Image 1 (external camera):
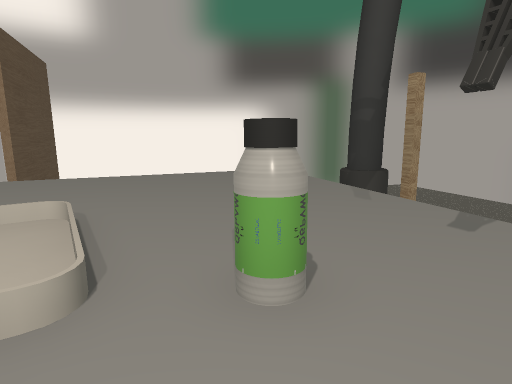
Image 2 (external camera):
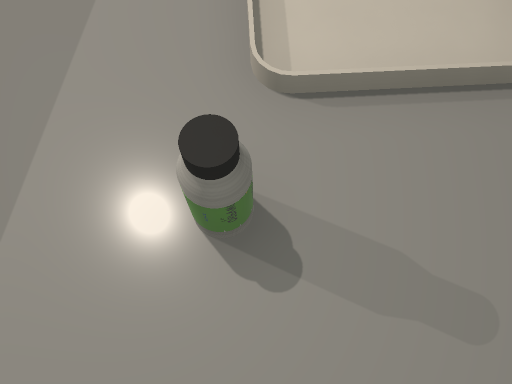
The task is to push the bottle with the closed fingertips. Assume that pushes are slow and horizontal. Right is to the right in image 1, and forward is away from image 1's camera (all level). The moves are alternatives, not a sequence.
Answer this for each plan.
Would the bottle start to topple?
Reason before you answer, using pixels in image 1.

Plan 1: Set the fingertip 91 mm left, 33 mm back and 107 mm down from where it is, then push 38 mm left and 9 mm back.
Center of mass: (270, 216)
Path: (342, 268) to (279, 274)
The push is 7 mm up, and the edge of the base is 20 mm past the center of mass.
Tipping takes table friction over about 2.9, and most tables have less.
Answer: No

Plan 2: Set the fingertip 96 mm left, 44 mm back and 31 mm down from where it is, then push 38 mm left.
Center of mass: (270, 216)
Path: (343, 139) to (271, 139)
The push is 83 mm up, and the edge of the base is 20 mm past the center of mass.
Tipping takes table friction over about 0.2, and most tables have more.
Answer: Yes

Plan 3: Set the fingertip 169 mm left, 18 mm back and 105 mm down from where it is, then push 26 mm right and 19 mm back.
Center of mass: (270, 216)
Path: (214, 256) to (254, 267)
The push is 9 mm up, and the edge of the base is 20 mm past the center of mass.
Tipping takes table friction over about 2.2, and most tables have less.
Answer: No

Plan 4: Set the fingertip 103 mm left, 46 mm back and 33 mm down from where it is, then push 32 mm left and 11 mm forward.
Center of mass: (270, 216)
Path: (329, 142) to (267, 142)
The push is 82 mm up, and the edge of the base is 20 mm past the center of mass.
Tipping takes table friction over about 0.2, and most tables have more.
Answer: Yes

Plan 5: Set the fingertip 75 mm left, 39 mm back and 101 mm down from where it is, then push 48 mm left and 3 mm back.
Center of mass: (270, 216)
Path: (373, 261) to (290, 264)
The push is 14 mm up, and the edge of the base is 20 mm past the center of mass.
Tipping takes table friction over about 1.4, and most tables have less.
Answer: No

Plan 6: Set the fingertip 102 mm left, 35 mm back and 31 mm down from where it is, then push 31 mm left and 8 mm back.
Center of mass: (270, 216)
Path: (327, 138) to (271, 139)
The push is 84 mm up, and the edge of the base is 20 mm past the center of mass.
Tipping takes table friction over about 0.2, and most tables have more.
Answer: Yes
